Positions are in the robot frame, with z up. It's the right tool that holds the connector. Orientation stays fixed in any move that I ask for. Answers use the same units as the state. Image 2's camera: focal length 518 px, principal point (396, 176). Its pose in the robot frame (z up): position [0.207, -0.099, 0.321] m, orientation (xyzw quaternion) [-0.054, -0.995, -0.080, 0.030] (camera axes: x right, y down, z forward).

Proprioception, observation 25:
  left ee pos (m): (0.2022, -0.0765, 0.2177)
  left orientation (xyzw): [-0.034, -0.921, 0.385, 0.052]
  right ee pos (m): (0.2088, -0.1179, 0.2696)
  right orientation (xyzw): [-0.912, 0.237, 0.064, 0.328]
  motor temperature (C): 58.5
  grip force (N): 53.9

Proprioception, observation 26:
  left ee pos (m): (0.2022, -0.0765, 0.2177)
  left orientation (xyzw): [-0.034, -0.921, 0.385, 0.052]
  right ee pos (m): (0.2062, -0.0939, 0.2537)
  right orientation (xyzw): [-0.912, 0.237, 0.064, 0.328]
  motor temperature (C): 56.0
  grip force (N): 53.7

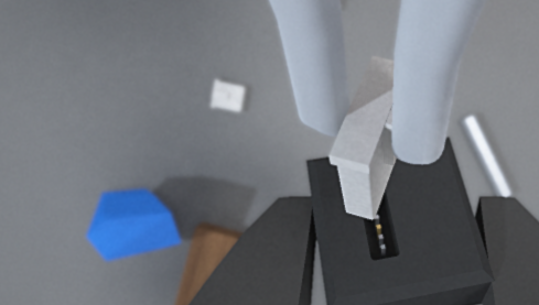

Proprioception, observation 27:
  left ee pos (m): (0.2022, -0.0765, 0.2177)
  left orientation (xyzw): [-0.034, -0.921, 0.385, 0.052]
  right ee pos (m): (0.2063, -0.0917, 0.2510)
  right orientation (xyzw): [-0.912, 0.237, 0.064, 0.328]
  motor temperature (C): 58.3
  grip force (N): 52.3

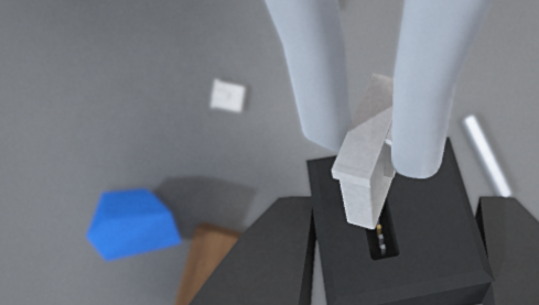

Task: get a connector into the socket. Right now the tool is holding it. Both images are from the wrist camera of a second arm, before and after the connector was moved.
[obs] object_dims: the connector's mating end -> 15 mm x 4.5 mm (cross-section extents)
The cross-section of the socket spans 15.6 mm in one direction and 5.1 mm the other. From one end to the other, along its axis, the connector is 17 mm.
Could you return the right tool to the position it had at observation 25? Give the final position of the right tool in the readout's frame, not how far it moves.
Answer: (0.2088, -0.1179, 0.2696)

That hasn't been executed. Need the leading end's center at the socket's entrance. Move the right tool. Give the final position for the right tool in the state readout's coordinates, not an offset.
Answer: (0.2065, -0.0842, 0.2419)
